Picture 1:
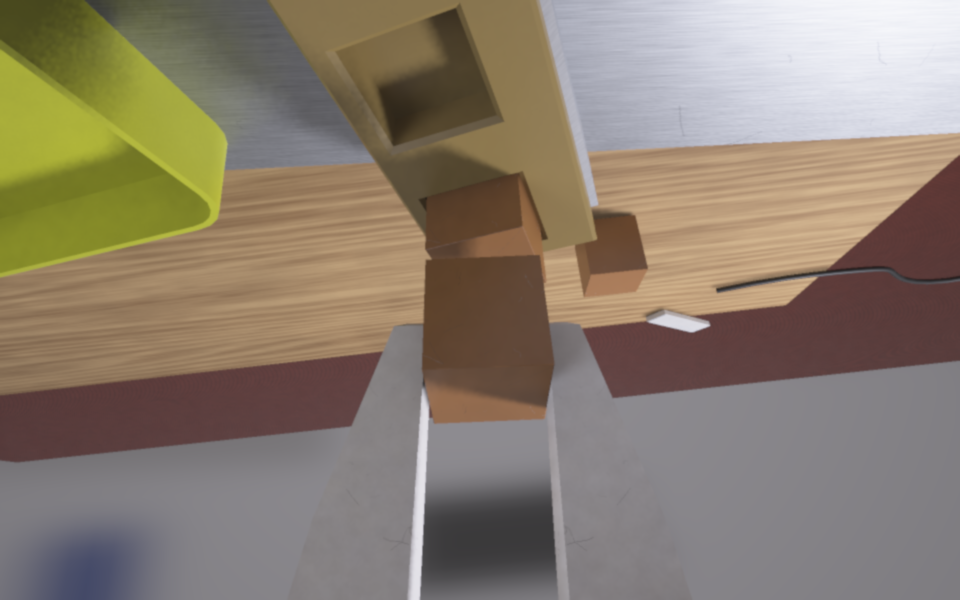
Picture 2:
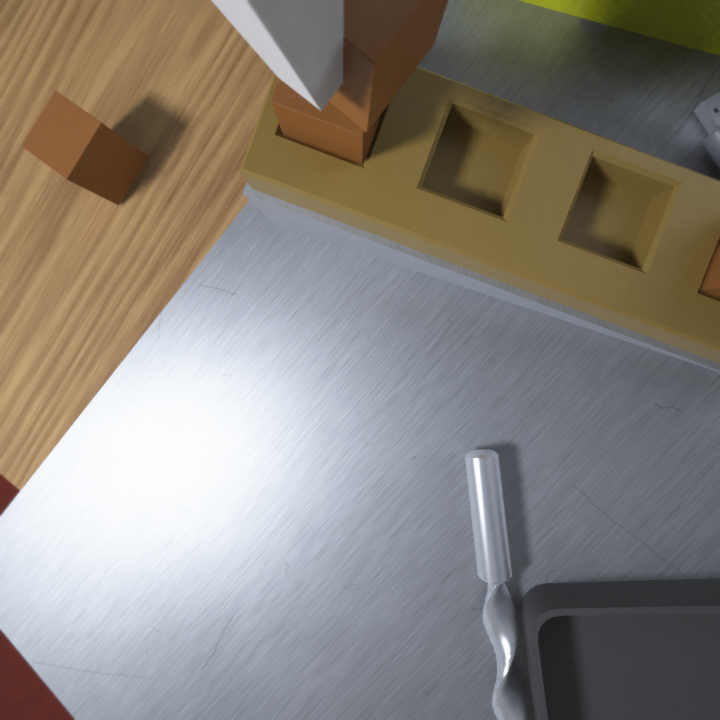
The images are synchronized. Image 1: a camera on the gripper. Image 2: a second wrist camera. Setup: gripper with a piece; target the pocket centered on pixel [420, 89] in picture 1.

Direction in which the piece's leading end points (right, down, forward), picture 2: [-0.04, -0.08, 1.00]
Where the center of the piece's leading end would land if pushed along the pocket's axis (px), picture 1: (480, 203)
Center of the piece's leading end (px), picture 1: (483, 291)
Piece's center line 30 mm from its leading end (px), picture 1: (488, 395)
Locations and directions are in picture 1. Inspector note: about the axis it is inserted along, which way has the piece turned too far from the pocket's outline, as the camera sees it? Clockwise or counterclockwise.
clockwise
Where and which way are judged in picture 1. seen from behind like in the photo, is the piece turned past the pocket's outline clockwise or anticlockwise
clockwise
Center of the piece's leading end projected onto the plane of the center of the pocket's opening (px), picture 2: (358, 115)
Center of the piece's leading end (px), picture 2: (357, 52)
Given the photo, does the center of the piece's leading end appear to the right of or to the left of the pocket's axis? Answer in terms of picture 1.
Right
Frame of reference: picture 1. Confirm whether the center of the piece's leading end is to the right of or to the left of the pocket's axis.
Right
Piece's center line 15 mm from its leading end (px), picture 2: (359, 11)
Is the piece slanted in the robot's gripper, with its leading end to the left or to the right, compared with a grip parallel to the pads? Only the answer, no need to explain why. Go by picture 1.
Left
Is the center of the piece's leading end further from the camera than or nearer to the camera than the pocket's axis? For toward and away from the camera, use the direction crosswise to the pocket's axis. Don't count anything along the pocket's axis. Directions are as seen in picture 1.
Further
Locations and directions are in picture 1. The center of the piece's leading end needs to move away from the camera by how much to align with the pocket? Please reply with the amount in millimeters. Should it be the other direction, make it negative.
-38.5
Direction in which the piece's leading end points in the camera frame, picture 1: [-0.03, -0.80, 0.60]
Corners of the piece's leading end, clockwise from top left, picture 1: (425, 259), (539, 254), (533, 318), (435, 322)
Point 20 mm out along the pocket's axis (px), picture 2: (498, 129)
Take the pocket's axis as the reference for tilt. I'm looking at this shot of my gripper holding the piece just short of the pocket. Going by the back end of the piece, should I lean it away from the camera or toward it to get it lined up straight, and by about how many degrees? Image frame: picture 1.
Away from the camera, 3°
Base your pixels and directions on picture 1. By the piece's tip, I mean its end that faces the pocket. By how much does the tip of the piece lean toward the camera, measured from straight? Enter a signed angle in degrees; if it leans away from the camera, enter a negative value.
-3°
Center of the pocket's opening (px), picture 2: (479, 158)
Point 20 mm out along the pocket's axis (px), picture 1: (417, 147)
